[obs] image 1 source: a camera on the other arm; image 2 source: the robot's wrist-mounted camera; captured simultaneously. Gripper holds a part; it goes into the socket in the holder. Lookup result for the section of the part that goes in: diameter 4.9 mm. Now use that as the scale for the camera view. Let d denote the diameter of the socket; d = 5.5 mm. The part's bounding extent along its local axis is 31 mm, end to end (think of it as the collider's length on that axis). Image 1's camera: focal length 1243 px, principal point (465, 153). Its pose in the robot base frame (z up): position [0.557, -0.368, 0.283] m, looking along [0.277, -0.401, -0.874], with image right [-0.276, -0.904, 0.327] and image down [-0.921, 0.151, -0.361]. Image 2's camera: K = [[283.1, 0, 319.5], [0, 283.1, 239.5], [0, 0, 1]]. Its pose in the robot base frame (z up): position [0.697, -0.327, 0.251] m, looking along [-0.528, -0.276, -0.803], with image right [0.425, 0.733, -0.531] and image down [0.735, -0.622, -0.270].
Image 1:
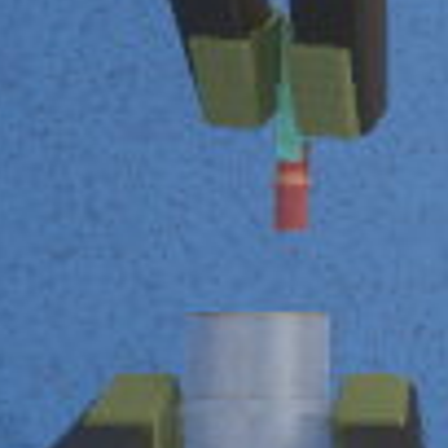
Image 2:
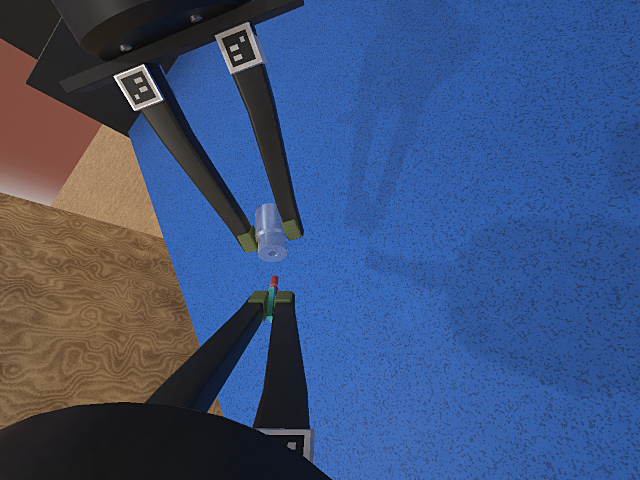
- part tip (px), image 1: (290, 230)
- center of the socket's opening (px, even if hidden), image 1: (259, 314)
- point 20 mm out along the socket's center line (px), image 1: (262, 172)
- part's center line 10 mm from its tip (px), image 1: (293, 162)
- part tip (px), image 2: (274, 277)
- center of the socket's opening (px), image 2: (272, 253)
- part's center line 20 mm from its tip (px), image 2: (272, 303)
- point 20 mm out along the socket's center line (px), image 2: (274, 280)
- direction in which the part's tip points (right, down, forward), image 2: [-0.06, -0.71, 0.70]
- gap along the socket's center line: 12.8 mm
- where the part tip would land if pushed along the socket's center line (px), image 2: (273, 261)
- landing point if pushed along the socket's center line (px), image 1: (288, 317)
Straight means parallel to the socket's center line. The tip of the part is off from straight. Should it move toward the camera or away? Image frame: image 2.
toward
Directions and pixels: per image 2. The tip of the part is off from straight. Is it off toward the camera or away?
away
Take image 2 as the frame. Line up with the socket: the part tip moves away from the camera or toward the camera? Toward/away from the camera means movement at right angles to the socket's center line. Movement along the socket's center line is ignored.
toward
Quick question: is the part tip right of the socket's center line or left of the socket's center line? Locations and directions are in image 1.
right
